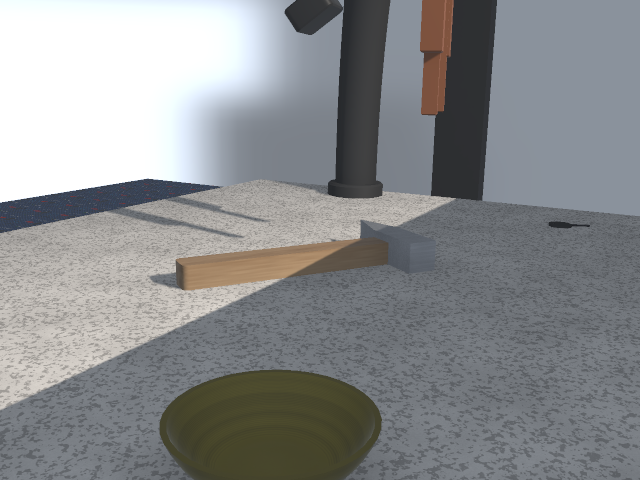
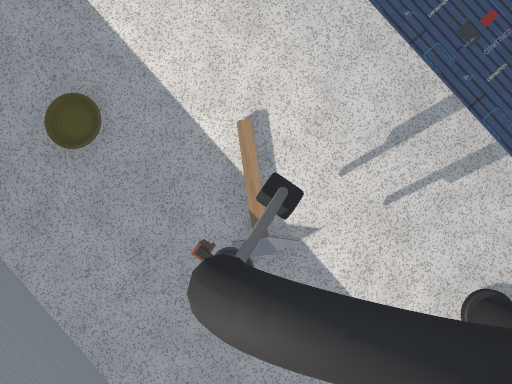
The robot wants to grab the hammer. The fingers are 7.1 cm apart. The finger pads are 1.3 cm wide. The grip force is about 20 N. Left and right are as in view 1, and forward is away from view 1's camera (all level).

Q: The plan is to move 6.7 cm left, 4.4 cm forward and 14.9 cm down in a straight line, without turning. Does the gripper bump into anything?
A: Yes
